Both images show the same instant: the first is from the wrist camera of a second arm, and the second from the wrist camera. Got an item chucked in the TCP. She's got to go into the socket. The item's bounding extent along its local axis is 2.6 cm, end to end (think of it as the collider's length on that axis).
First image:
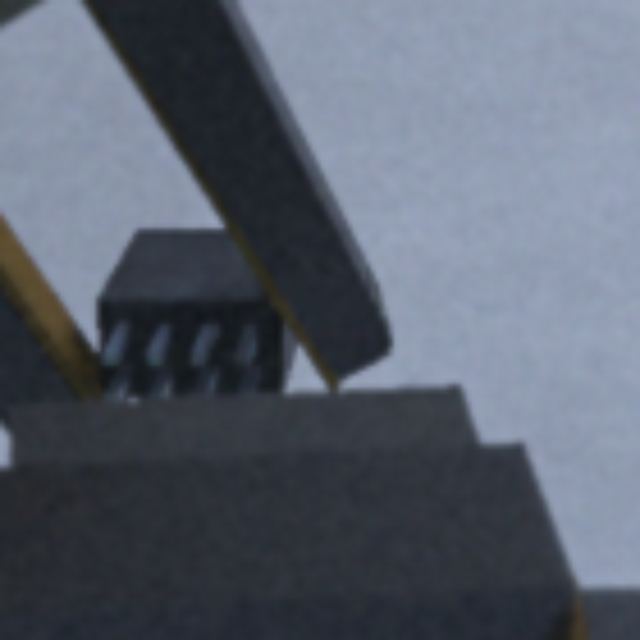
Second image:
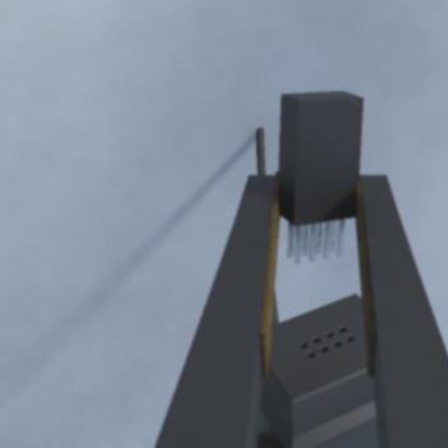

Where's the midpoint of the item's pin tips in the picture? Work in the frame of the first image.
(176, 381)
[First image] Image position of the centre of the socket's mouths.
(236, 542)
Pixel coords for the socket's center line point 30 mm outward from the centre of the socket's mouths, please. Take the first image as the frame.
(195, 293)
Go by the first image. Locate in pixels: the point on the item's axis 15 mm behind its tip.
(204, 314)
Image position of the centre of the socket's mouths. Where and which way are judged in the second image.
(327, 341)
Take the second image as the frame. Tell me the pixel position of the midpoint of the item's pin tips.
(315, 256)
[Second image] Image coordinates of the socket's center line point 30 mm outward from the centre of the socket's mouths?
(324, 190)
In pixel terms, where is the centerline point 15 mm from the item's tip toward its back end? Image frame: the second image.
(319, 165)
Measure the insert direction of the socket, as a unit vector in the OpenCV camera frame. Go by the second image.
[0.03, 0.91, 0.42]
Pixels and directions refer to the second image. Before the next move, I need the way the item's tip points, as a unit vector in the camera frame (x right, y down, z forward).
[-0.04, 0.98, 0.18]
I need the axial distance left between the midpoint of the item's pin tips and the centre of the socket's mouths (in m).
0.0183
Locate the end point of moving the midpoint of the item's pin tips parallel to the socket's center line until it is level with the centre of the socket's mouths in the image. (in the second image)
(317, 345)
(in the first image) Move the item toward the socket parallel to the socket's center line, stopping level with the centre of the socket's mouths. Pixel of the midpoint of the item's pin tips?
(199, 543)
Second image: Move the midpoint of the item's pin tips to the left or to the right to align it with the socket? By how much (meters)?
0.0017 m right
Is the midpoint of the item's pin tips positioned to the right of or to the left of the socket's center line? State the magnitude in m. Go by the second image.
0.0017 m left
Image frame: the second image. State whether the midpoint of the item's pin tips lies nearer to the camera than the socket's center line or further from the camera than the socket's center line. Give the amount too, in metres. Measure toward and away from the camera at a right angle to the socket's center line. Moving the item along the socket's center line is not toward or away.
0.0009 m nearer
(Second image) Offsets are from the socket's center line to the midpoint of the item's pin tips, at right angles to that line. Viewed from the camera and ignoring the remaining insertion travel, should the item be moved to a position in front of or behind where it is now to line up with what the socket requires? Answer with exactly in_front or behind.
behind
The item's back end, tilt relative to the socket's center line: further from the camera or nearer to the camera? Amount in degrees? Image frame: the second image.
14° further
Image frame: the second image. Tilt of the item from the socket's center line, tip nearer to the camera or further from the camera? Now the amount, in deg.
14° nearer
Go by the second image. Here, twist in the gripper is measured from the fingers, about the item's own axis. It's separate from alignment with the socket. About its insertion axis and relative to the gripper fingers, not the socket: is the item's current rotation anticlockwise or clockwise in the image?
anticlockwise
